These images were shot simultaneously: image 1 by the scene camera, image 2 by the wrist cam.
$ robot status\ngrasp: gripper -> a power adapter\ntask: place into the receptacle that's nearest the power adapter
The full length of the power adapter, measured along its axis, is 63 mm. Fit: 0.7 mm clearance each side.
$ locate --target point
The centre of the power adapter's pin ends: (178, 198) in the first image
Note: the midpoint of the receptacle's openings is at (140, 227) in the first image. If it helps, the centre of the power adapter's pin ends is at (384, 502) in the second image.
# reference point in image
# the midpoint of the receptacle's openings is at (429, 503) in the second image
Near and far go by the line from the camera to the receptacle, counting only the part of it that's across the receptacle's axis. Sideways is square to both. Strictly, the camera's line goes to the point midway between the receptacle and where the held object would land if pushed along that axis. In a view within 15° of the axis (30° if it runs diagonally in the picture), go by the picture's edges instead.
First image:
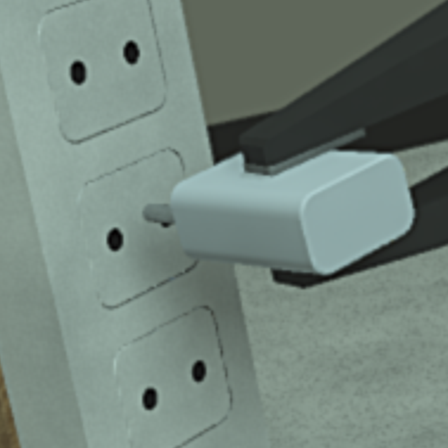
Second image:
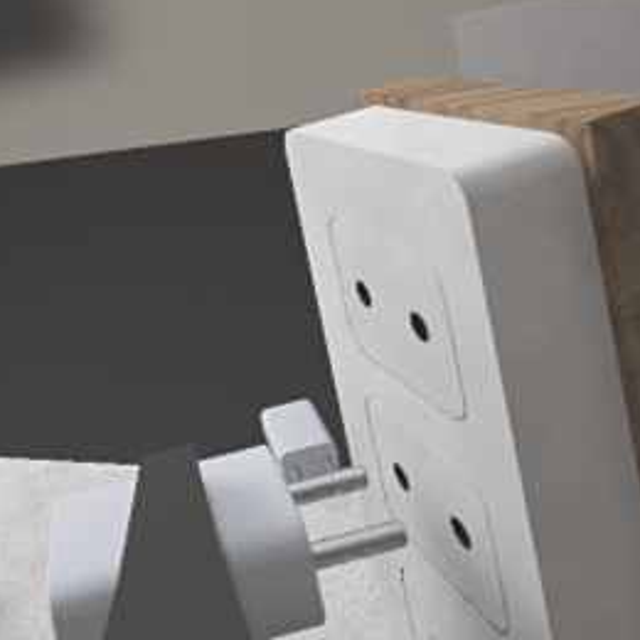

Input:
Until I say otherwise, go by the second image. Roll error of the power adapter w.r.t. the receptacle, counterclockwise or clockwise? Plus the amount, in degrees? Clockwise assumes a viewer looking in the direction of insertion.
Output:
4.3° counterclockwise
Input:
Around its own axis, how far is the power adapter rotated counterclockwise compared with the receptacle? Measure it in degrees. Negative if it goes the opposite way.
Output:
4.3
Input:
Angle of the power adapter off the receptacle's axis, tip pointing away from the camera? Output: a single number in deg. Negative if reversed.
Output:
-8.0
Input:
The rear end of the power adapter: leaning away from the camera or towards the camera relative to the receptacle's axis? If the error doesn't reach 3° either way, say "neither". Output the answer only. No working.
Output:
away
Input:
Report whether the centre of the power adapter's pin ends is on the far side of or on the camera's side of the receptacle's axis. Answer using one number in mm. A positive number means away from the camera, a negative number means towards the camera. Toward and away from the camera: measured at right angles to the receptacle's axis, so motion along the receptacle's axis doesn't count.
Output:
-7
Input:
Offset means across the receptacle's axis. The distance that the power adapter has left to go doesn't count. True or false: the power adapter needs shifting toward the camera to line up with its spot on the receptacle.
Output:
False
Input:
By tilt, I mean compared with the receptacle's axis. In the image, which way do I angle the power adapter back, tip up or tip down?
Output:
Tip up
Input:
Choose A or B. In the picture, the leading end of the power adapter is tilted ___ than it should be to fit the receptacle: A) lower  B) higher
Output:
A
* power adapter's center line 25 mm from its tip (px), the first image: (246, 204)
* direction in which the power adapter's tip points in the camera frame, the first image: [-0.75, -0.10, 0.66]
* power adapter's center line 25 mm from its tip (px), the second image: (258, 535)
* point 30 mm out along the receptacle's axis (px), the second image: (296, 562)
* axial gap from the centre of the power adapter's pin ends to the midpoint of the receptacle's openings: 11 mm
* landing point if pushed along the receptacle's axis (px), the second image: (432, 481)
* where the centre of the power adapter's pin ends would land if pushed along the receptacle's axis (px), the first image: (143, 197)
